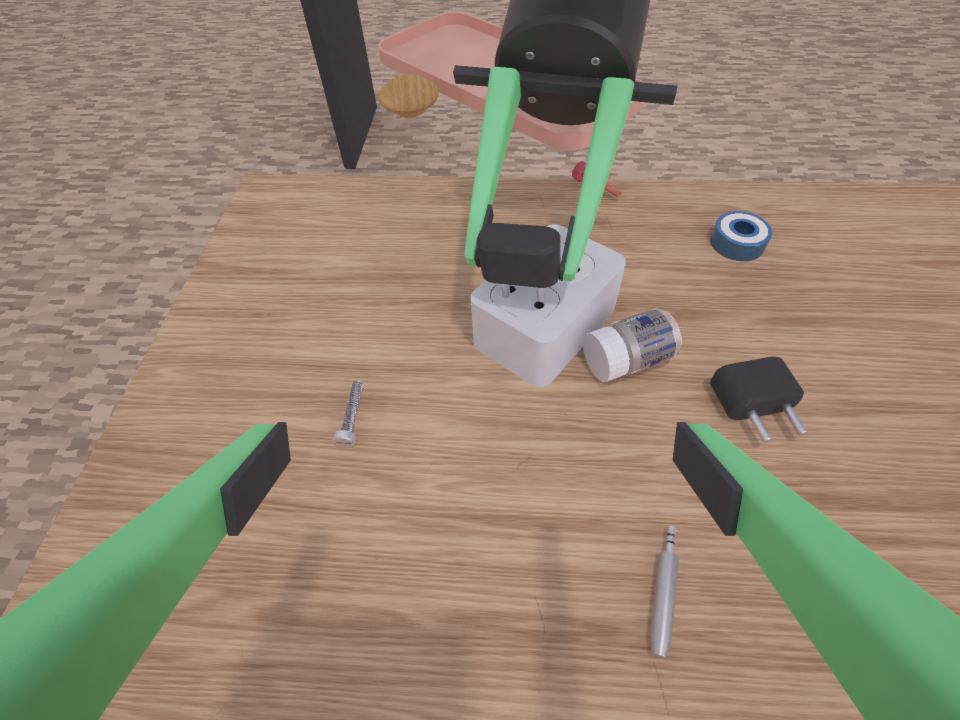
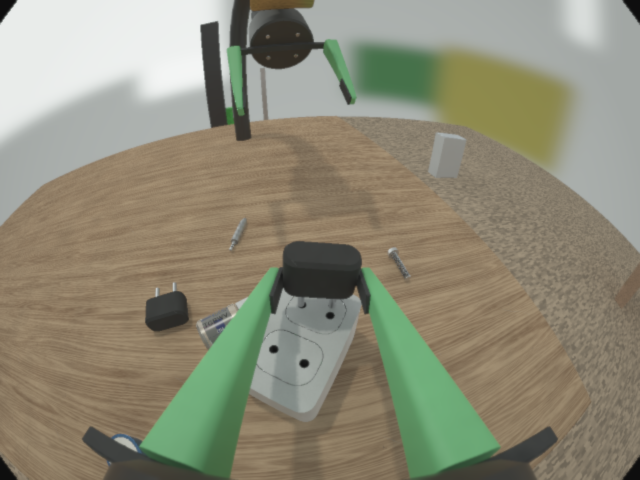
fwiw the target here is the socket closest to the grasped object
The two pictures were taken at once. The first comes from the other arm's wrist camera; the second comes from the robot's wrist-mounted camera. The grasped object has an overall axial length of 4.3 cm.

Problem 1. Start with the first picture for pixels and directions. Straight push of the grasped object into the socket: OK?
No. Tilt the grasped object's top 5.6° right, pivoting on its tip. Roll it 24.6° clockwise, as seen from its top. Shift the grasped object 0.001 m right and 0.002 m farther from the camera. Then slide it straight in.
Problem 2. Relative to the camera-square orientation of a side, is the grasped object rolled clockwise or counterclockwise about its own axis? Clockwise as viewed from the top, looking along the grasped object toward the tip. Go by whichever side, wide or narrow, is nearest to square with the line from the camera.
clockwise
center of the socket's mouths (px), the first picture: (524, 296)
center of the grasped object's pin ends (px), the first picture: (523, 297)
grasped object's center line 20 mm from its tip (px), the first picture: (520, 270)
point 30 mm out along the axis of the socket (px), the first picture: (526, 254)
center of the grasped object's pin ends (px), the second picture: (316, 305)
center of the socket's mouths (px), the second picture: (315, 310)
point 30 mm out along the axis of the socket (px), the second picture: (315, 278)
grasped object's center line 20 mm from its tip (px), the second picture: (319, 283)
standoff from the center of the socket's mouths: 0.002 m
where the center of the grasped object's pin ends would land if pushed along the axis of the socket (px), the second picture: (316, 307)
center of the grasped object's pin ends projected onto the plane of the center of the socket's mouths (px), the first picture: (523, 299)
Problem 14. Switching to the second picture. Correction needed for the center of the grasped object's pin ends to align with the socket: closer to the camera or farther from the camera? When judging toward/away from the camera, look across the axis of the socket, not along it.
closer
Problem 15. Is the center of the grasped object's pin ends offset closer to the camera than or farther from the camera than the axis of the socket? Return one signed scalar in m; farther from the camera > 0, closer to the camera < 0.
0.002
